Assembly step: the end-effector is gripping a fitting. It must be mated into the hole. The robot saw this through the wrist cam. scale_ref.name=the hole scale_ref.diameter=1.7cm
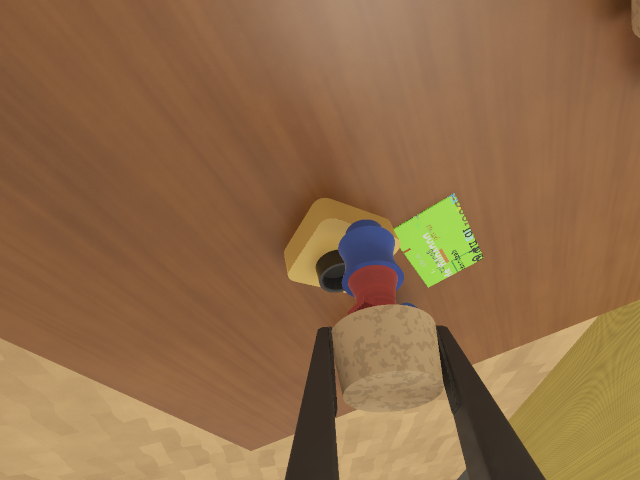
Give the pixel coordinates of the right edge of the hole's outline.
(357, 272)
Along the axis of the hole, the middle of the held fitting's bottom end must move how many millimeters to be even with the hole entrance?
1.4 mm
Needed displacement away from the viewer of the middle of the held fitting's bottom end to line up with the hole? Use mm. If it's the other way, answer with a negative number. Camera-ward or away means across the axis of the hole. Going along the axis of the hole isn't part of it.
24.5
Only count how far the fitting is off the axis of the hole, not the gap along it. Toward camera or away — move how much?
24.5 mm away from the camera.
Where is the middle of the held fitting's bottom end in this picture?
(364, 232)
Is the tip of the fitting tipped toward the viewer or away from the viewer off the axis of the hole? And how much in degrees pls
toward, 0.1°
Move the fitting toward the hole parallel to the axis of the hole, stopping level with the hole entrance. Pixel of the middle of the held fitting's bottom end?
(363, 230)
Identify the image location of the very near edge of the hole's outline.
(335, 267)
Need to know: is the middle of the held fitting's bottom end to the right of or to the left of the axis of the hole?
right
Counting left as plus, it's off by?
-17.0 mm
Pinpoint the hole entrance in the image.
(340, 278)
